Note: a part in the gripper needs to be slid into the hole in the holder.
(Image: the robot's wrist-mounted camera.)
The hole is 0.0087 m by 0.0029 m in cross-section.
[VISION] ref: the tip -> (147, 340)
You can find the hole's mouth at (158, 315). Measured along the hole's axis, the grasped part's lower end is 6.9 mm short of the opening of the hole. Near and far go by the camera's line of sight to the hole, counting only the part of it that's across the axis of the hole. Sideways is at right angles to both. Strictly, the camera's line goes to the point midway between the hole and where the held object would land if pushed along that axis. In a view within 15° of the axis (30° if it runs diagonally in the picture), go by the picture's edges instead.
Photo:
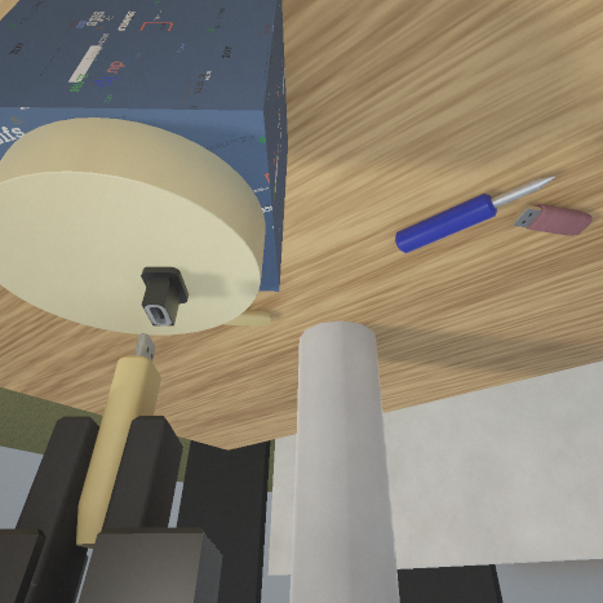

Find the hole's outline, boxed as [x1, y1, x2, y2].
[149, 306, 167, 323]

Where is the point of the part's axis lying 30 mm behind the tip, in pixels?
(114, 477)

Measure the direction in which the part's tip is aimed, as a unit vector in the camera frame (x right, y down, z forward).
[-0.03, -0.77, 0.64]

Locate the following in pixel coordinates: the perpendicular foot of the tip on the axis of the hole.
(152, 340)

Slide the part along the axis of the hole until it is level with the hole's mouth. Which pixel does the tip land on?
(154, 315)

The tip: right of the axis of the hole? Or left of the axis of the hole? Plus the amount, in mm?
left, 1 mm

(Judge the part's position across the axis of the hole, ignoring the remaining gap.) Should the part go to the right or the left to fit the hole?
It should go to the right.
